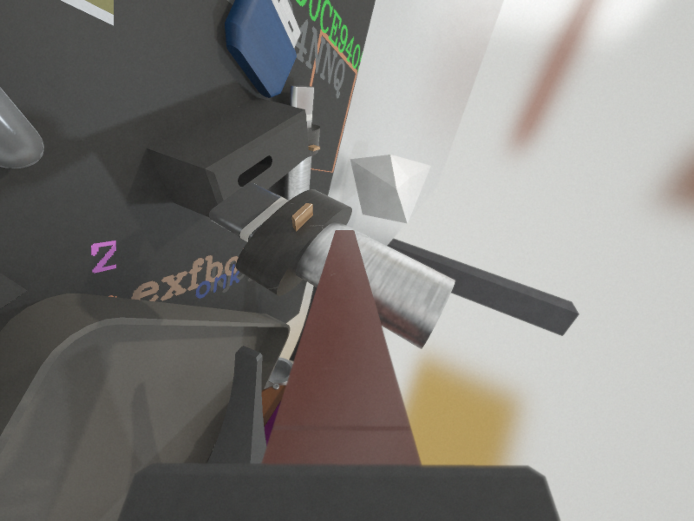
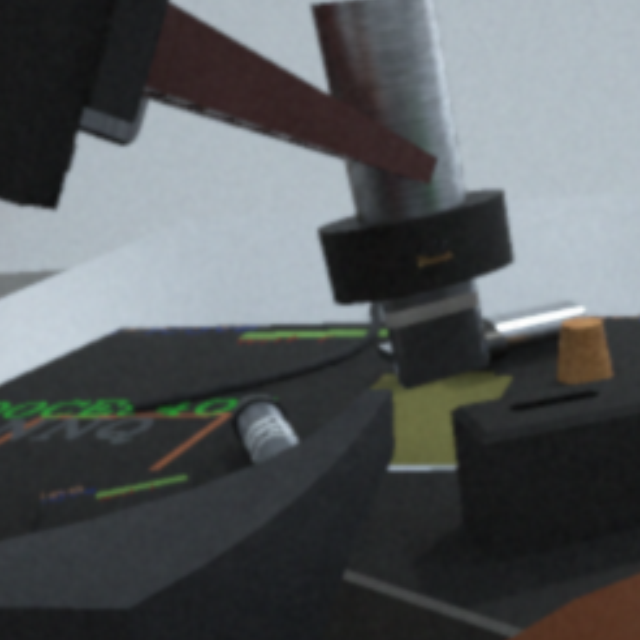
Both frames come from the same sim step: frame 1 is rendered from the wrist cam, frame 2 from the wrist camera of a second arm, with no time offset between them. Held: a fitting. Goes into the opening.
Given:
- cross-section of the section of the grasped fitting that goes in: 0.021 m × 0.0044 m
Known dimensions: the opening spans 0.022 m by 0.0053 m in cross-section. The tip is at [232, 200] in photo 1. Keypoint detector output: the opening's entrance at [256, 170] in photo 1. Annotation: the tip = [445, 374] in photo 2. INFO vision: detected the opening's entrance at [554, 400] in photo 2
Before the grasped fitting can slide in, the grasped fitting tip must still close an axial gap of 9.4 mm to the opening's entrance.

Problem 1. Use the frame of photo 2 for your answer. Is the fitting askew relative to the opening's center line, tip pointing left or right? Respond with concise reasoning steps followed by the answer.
Tip at [445, 374]
50 mm back along its center line: [400, 140]
If it were straight, that would be at [418, 136]
The difference has a component of 16.5 px left
At about 5.09 px/mm, that's 16.5 / 5.09 = 3.2 mm
Its tail end leans asin(3.2 / 50) = 4° that way, so its tip points right
Final answer: Right

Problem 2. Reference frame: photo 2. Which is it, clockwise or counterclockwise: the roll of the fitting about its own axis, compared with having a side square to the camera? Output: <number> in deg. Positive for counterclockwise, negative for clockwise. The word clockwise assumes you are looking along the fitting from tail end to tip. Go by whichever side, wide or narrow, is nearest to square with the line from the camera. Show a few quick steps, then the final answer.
Across its tip, its midline runs from [403, 387] to [486, 362]
Square to the camera, that would run from [400, 382] to [489, 367]
So it's rolled about 17° counterclockwise
Final answer: 17

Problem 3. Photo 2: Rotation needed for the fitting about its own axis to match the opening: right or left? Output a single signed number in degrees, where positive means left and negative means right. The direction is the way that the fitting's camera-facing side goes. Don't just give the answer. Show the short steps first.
Across its tip, its midline runs from [403, 387] to [486, 362]
Matched to the opening, that would run from [401, 386] to [487, 363]
So it's rolled about 5° right
Final answer: 5

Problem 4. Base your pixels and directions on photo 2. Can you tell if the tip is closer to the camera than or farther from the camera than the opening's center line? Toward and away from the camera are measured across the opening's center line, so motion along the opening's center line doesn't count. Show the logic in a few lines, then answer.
Photo 2: tip at [445, 374], opening at [554, 400]
Photo 1: tip at [232, 200], opening at [256, 170]
Let g be the gap along the axis, d the offset away from photo 2's camera, and s the offset to the right in photo 2
s ≈ -23.6 mm
In photo 2 it looks 7.4 mm out along the axis: 0.95 g + 0.32 d + 0.02 s = 7.4
In photo 1 it looks 12.0 mm across the axis (down is positive): -0.93 d - 0.36 s = 12.0
Solving: g = 9.6 mm, d = -3.8 mm
Final answer: Closer

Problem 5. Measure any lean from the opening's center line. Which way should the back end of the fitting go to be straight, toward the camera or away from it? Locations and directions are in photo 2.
Away from the camera, by 5°.

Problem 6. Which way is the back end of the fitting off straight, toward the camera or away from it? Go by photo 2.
Toward the camera, by 5°.

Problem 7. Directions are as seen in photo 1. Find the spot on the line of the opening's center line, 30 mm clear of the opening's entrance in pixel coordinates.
[319, 191]

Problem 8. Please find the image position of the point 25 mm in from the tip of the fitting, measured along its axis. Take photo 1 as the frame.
[289, 231]

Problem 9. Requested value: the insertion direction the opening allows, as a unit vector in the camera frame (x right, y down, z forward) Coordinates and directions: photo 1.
[-0.90, -0.36, 0.26]

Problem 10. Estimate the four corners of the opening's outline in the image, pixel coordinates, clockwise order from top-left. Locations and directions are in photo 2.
[505, 406], [592, 389], [602, 395], [513, 412]

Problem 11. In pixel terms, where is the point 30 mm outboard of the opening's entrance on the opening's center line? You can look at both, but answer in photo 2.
[544, 270]

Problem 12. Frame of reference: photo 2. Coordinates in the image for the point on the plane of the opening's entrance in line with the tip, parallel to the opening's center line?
[449, 415]

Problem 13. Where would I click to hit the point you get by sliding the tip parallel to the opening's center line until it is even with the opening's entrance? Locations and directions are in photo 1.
[211, 192]

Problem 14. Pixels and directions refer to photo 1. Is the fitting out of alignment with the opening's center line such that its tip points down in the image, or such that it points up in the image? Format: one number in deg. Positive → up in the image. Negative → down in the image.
7

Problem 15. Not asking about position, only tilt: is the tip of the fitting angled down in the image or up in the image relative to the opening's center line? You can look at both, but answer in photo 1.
Up
